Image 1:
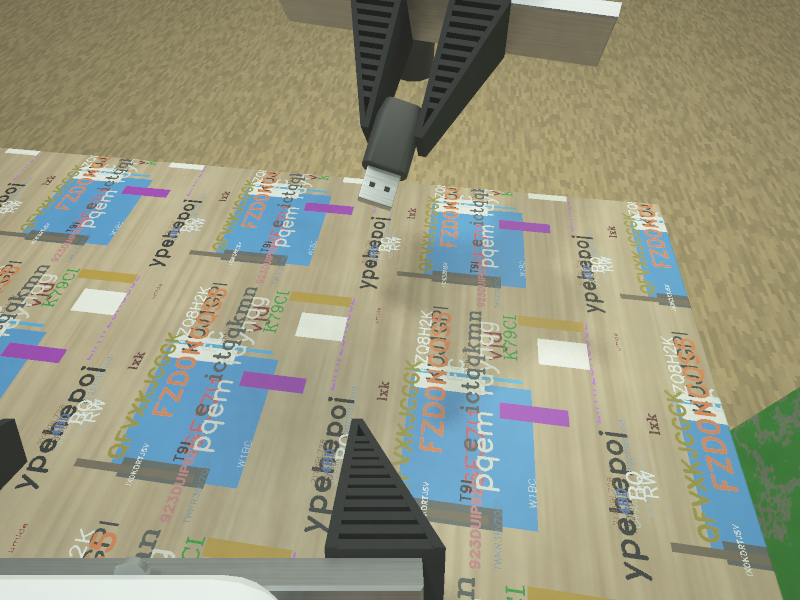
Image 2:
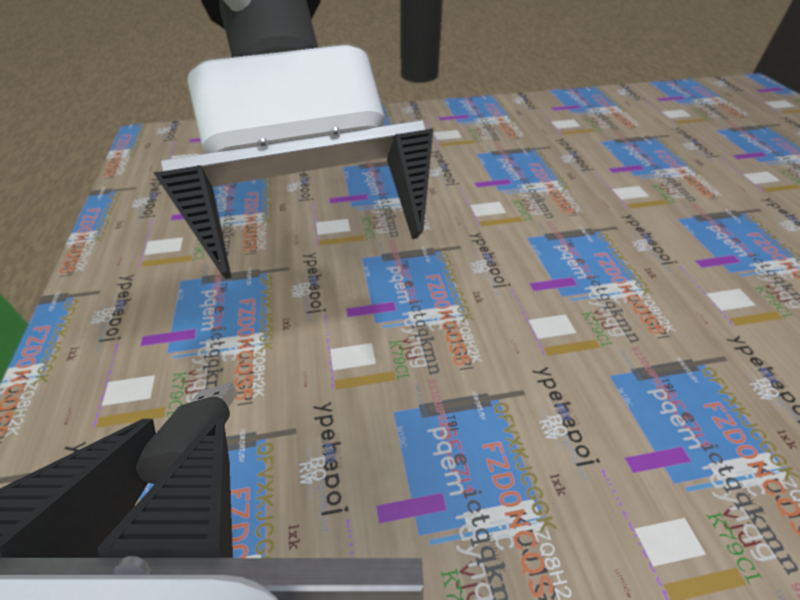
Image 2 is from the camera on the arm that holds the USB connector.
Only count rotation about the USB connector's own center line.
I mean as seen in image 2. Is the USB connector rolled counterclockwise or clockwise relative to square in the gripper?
Counterclockwise
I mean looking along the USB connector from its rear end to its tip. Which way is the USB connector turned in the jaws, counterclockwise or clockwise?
Counterclockwise
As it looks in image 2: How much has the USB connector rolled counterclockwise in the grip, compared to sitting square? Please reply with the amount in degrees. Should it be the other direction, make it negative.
+16.7
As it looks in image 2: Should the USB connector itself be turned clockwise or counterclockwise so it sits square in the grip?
Clockwise
